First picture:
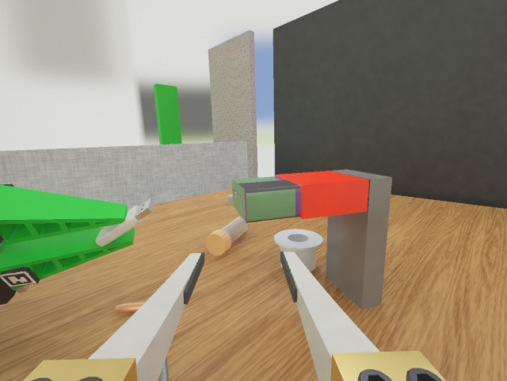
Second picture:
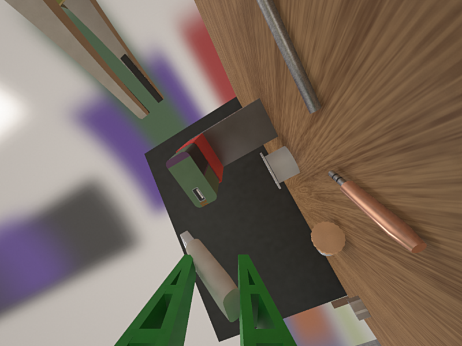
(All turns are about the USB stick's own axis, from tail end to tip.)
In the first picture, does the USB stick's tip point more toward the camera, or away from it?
toward

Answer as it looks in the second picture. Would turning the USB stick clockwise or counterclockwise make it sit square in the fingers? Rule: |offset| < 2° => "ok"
clockwise

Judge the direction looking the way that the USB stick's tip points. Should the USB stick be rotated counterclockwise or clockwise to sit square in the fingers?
clockwise

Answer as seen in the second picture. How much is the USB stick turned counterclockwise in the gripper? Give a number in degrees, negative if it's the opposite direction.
14.1
